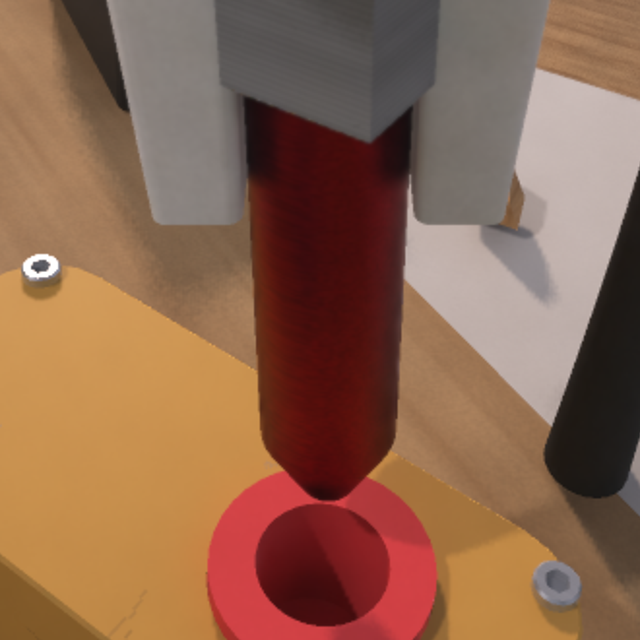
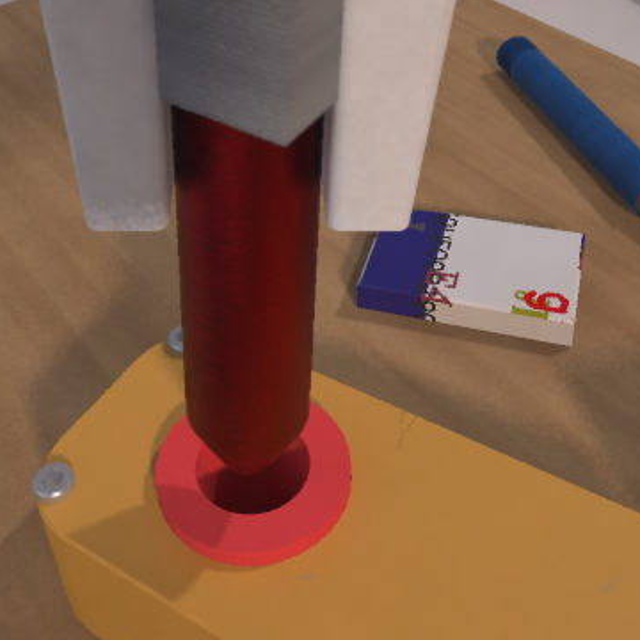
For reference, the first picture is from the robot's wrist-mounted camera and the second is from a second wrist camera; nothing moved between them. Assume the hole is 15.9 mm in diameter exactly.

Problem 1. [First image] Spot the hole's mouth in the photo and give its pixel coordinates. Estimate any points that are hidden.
[322, 561]
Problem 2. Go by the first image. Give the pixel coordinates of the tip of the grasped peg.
[328, 477]
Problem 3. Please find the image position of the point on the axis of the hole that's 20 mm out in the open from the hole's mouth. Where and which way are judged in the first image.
[338, 450]
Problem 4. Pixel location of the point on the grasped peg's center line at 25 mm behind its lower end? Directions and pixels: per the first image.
[328, 322]
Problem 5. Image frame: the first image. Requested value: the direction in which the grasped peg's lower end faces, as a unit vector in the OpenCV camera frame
[0.00, 0.84, 0.55]
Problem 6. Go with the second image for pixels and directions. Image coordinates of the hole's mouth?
[252, 463]
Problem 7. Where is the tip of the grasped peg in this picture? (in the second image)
[247, 453]
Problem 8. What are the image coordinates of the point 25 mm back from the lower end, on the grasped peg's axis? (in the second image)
[247, 312]
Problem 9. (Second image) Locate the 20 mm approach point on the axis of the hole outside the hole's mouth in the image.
[239, 361]
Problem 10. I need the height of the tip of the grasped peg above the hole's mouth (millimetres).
8.7 mm
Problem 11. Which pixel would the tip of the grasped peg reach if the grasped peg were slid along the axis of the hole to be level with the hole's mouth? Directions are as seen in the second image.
[253, 496]
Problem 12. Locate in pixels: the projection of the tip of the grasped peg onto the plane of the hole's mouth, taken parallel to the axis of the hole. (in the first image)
[322, 523]
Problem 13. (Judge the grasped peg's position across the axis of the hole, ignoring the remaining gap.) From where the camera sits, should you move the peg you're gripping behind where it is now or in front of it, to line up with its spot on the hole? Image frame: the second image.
Behind
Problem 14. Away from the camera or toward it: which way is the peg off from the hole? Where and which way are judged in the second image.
toward
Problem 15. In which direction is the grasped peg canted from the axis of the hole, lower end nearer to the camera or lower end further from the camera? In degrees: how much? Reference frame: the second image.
Further, 1°
